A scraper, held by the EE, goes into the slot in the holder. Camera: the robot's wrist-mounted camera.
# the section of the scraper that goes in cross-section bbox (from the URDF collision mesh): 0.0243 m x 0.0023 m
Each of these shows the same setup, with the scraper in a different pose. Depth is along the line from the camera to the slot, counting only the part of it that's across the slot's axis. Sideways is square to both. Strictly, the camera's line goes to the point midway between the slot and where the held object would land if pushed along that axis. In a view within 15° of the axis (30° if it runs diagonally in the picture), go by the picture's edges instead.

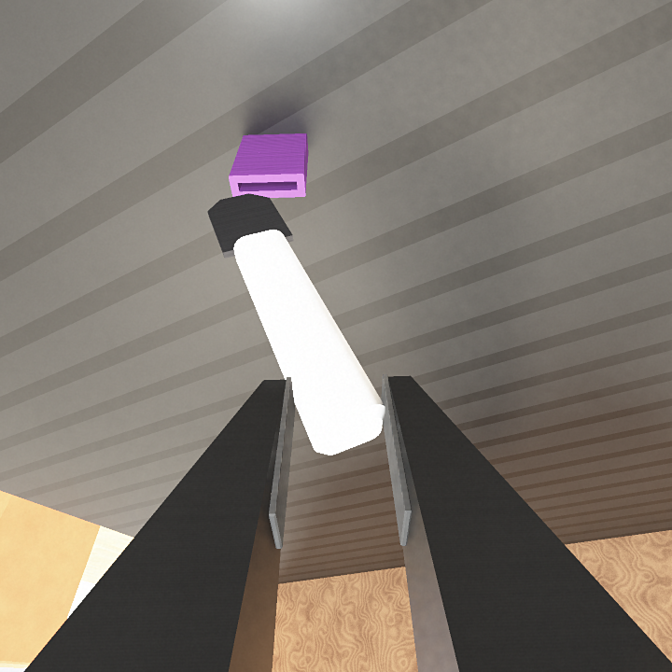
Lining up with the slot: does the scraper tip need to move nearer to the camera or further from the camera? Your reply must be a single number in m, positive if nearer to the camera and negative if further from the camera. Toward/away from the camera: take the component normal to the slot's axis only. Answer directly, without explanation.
-0.001

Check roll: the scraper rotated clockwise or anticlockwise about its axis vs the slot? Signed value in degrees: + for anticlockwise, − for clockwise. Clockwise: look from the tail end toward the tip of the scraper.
0

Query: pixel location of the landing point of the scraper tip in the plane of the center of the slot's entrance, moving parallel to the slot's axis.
(241, 175)

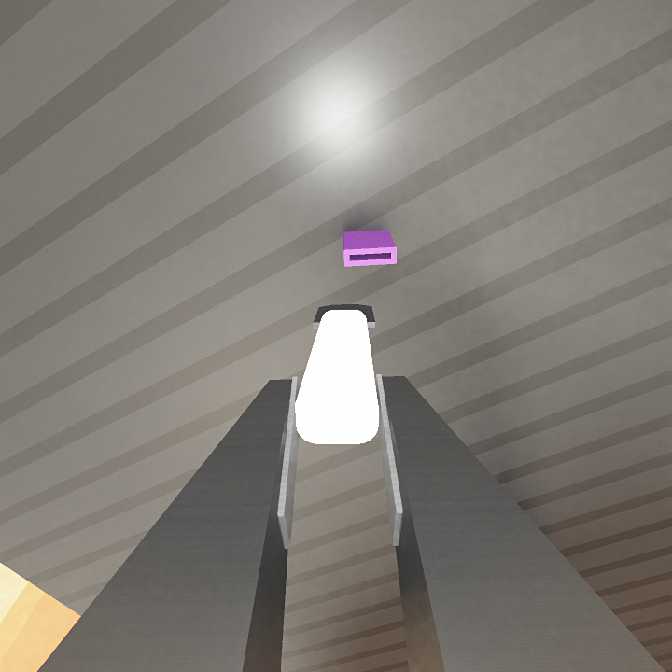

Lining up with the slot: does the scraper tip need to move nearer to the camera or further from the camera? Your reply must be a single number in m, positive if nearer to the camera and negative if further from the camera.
0.001

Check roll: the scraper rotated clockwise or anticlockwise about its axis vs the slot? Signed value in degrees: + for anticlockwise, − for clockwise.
-2

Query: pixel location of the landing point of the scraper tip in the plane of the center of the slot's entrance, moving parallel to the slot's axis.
(344, 261)

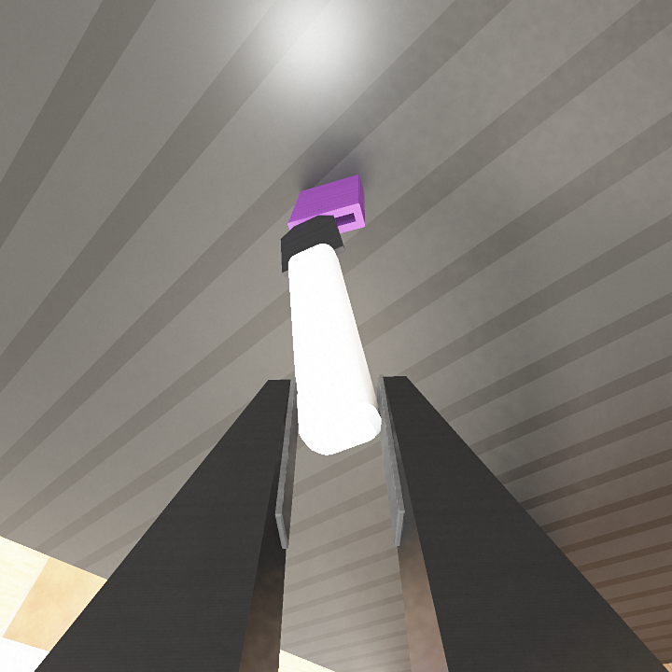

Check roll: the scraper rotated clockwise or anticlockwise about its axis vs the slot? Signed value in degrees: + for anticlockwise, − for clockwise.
6

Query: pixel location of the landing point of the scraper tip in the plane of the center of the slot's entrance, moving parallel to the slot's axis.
(307, 220)

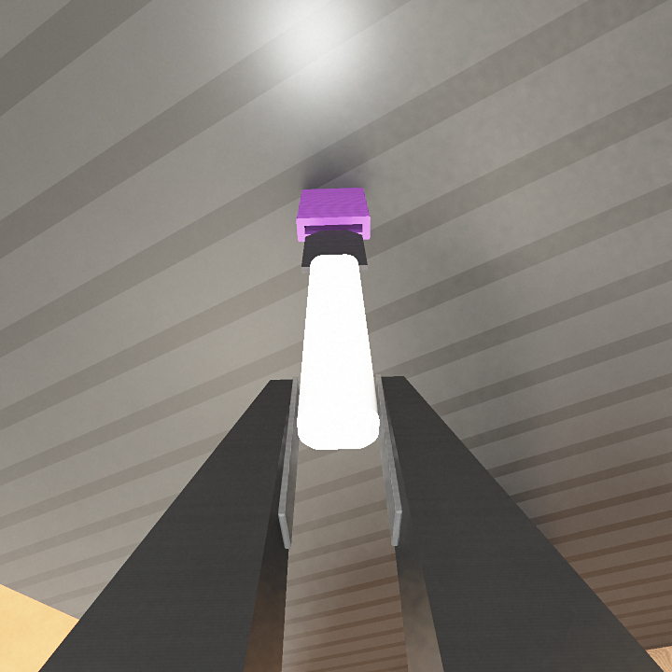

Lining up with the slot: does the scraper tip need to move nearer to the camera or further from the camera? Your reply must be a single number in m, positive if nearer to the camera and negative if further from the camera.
0.000

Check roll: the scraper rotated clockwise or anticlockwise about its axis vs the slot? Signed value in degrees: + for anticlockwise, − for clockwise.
0

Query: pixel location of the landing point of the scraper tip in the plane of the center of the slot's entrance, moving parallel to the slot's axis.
(333, 229)

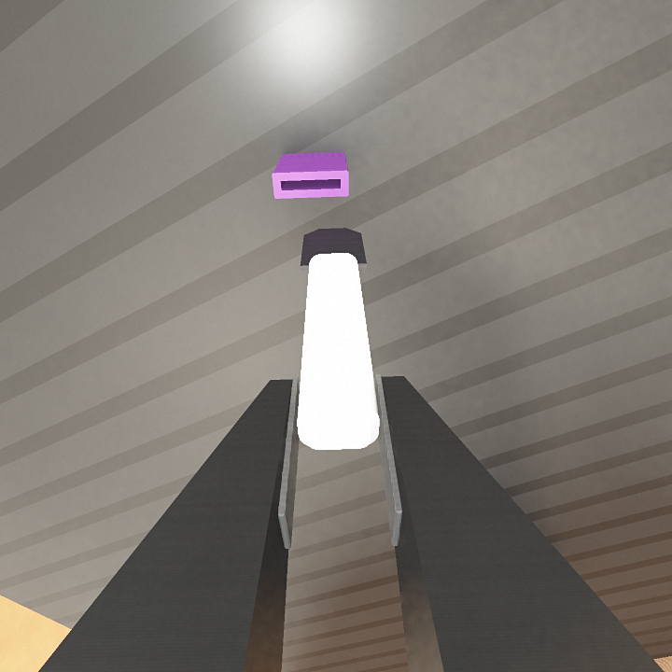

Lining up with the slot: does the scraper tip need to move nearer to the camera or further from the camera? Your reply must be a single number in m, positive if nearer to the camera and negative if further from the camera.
0.016

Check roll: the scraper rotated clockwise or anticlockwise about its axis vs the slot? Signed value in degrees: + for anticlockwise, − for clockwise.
0

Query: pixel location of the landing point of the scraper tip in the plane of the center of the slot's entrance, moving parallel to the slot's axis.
(332, 223)

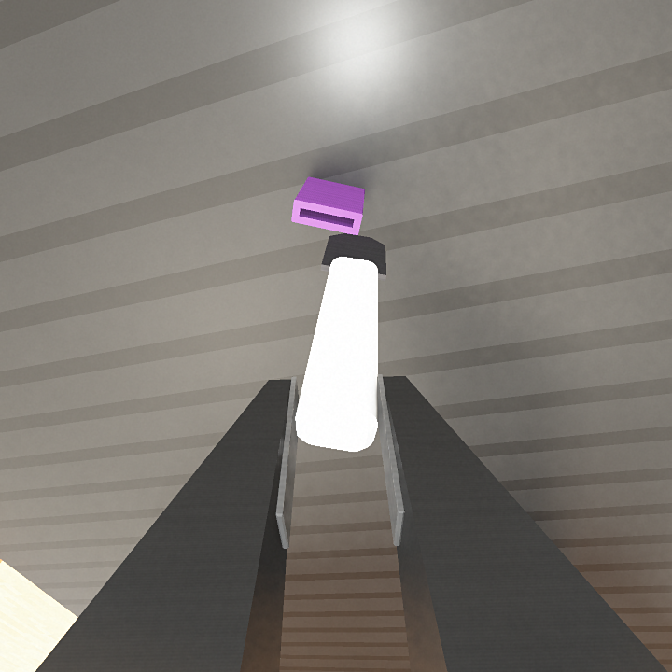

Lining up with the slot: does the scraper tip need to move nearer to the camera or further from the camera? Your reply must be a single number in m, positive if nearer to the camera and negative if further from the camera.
0.000

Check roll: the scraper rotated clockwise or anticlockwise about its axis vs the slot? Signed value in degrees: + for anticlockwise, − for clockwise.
3

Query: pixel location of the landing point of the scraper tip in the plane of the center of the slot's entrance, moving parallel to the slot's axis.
(359, 225)

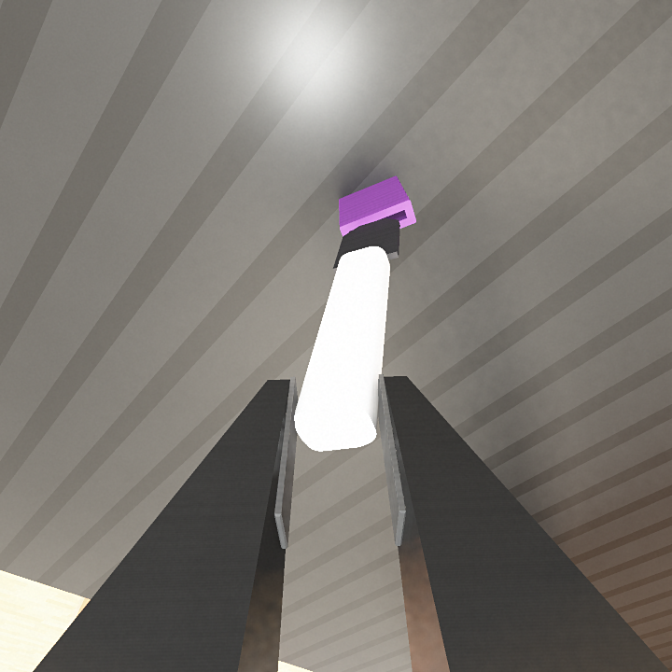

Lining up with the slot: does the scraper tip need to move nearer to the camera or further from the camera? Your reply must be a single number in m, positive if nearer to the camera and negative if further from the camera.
-0.003

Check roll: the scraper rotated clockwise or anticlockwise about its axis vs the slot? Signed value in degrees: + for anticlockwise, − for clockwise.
-2

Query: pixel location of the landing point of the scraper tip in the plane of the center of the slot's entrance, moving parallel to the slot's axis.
(371, 220)

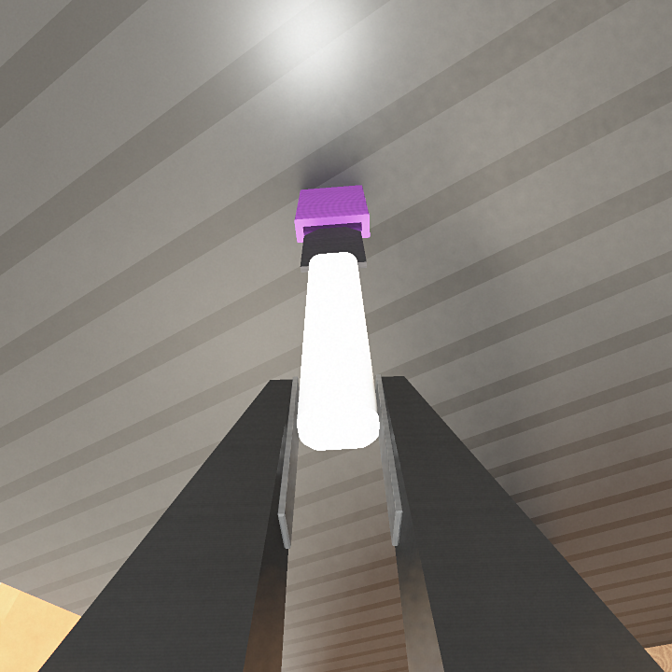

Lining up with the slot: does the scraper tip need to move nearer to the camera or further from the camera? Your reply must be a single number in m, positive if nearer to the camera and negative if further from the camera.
0.000

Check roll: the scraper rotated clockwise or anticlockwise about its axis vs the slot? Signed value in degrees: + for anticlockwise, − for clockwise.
0

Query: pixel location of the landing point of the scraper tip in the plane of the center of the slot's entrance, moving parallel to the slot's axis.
(332, 228)
